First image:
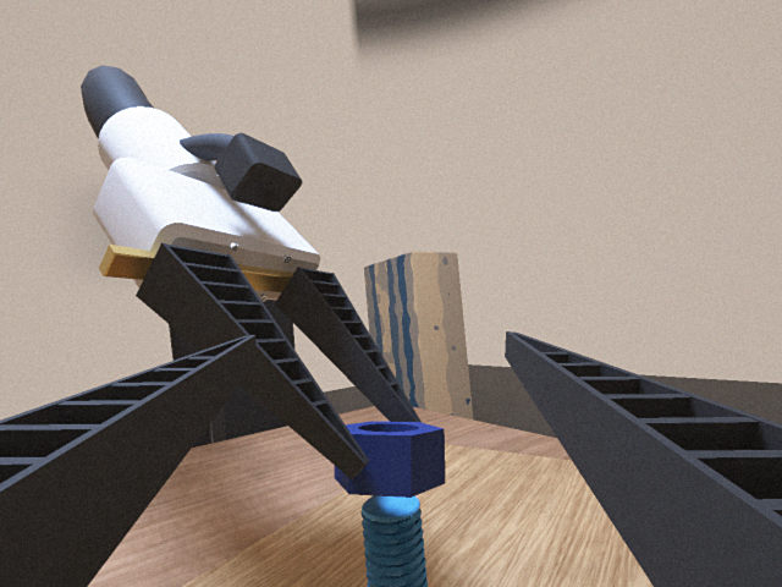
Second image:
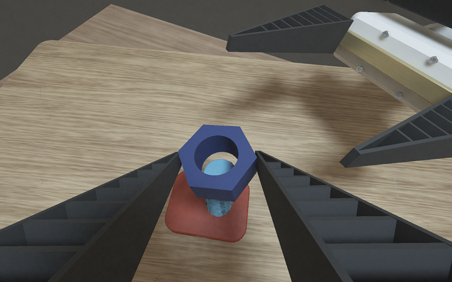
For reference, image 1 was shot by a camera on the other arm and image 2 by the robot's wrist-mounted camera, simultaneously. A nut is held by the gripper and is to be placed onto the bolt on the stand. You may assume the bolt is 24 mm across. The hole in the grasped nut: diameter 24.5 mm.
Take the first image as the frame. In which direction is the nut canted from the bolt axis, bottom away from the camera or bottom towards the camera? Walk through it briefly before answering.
If it were straight, the nut would be seen about 68° from end-on
It's seen about 76° from end-on
Its tail end leans 76 - 68 = 8° away from the camera, so its bottom points towards the camera
Answer: towards
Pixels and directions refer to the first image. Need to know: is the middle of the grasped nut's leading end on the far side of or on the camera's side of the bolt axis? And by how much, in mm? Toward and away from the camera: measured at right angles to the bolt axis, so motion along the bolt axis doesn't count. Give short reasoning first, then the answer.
The first image: bottom at (388, 481), bolt at (390, 503)
The second image: bottom at (220, 169), bolt at (220, 174)
Let g be the gap along the axis, d the offset away from the first image's camera, and s the offset to the right in the first image
s ≈ 0.0 mm
In the first image it looks 7.8 mm out along the axis: 0.91 g + 0.41 d = 7.8
In the second image it looks 0.0 mm across the axis (right is positive): -0.81 d - 0.59 s = 0.0
Solving: g = 8.6 mm, d = 0.0 mm
Answer: 0.0 mm
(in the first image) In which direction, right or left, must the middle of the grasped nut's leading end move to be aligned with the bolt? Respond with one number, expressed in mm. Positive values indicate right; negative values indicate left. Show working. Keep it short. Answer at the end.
Bottom at (388, 481), bolt at (390, 503)
Gap along the axis ≈ 8.6 mm
Pushed straight on, it lands at (390, 503)
Its miss has a component of 0.1 px left
Scale that way ≈ 2.55 px/mm
Offset = 0.1 / 2.55 = 0.0 mm
Answer: 0.0
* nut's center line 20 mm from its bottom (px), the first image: (388, 428)
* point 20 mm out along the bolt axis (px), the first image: (386, 452)
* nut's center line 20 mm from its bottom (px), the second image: (216, 154)
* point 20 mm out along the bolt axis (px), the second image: (221, 161)
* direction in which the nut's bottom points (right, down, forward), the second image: [0.12, 0.53, 0.84]
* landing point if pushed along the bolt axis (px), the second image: (220, 174)
